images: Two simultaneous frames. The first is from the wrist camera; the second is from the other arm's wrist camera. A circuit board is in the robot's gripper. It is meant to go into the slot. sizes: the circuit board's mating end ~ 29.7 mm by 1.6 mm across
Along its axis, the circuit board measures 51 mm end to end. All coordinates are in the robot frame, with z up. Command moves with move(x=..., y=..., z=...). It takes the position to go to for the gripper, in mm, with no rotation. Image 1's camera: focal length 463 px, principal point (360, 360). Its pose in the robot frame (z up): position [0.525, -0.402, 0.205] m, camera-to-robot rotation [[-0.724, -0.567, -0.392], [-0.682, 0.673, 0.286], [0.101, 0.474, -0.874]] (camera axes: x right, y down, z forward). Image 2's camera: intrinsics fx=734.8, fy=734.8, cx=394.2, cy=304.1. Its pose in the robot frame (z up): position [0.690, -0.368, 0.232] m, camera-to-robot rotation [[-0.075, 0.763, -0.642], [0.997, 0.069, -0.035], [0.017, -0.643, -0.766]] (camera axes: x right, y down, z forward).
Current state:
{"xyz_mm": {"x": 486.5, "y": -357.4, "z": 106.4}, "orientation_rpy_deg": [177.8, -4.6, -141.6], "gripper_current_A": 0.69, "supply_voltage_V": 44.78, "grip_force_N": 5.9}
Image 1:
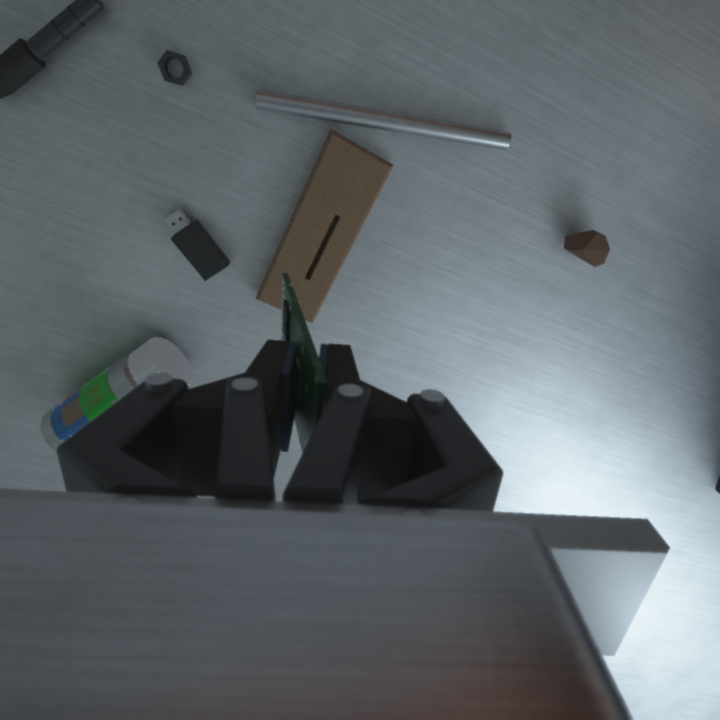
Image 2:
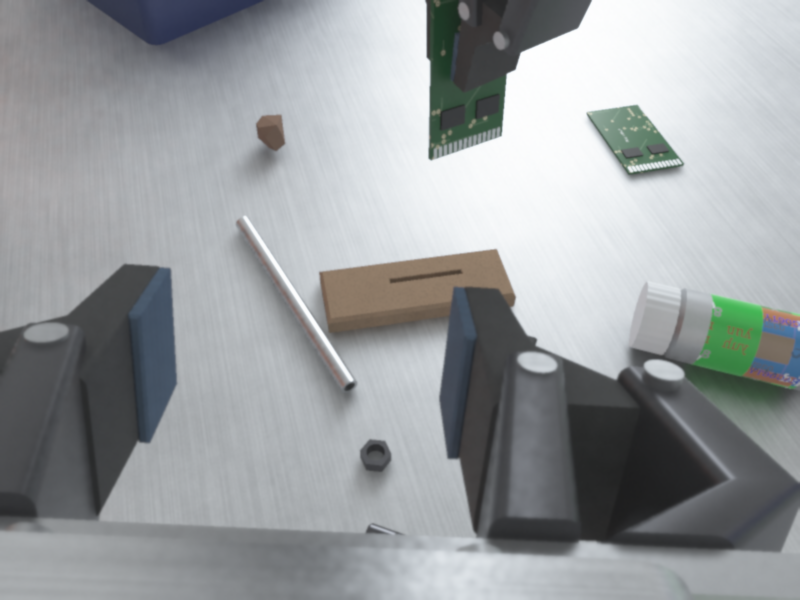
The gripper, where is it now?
{"x": 486.5, "y": -357.4, "z": 106.4}
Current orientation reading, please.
[177.8, -4.6, -141.6]
